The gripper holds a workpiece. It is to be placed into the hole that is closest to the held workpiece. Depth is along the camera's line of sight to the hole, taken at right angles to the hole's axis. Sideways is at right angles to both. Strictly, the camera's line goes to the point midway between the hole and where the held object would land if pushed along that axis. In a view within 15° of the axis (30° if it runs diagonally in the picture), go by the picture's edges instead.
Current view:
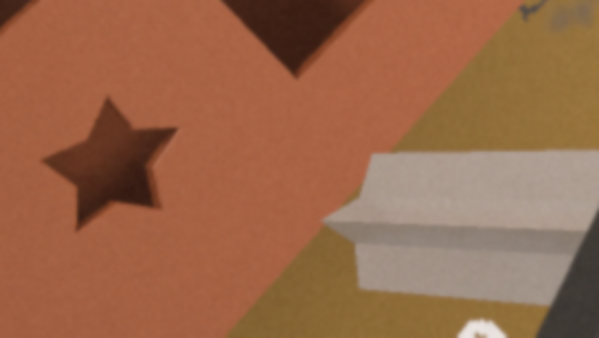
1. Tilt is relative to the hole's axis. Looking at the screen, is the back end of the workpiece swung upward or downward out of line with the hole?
upward
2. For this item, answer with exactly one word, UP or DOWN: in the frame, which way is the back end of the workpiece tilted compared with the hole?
UP
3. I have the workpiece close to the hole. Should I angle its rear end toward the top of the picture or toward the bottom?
Bottom
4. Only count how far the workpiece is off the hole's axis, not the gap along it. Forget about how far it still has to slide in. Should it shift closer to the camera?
Yes
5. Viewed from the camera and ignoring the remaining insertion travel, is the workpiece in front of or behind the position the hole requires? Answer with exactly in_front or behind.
behind
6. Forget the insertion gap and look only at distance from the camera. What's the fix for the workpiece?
Move it toward the camera.
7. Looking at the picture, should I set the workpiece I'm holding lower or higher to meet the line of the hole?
lower
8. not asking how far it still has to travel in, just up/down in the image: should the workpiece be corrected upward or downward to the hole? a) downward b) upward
a
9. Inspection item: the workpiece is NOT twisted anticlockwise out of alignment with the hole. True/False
False
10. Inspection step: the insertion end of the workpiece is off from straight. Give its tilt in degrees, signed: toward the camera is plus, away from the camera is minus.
-3°
